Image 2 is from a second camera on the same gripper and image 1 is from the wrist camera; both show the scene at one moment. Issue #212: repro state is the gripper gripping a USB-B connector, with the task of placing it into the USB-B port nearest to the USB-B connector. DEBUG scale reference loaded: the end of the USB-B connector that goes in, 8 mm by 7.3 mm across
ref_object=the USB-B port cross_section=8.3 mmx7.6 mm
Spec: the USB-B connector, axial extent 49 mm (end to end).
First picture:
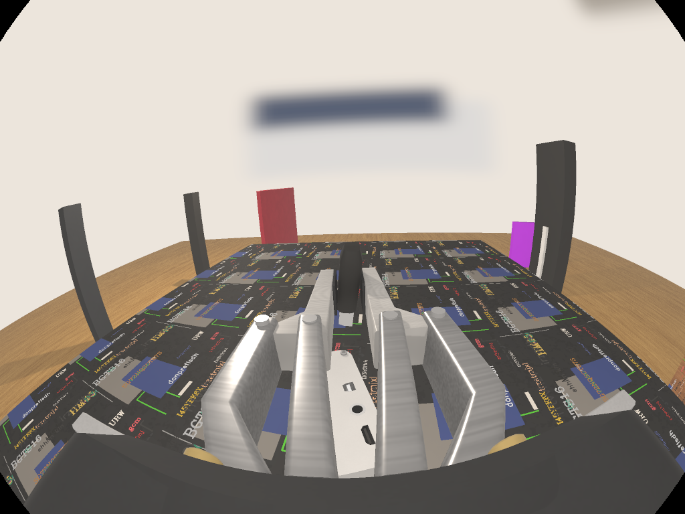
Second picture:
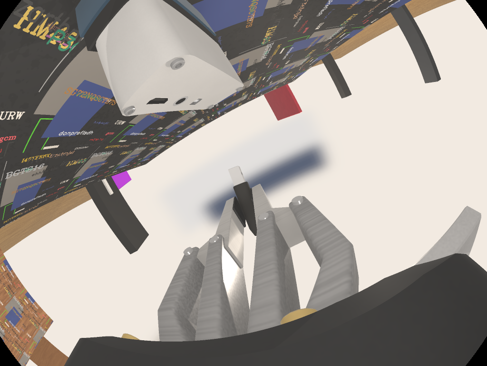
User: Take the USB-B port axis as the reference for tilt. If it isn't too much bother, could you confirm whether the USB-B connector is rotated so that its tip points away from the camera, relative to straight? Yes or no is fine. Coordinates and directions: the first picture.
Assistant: Yes

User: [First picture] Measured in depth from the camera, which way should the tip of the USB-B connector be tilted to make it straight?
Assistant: Toward the camera

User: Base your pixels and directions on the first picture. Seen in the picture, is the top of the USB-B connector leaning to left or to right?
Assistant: right

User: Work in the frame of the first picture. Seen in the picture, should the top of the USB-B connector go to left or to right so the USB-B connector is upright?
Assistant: left

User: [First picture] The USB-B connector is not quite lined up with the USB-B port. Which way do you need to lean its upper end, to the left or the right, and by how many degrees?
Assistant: To the left, 5°
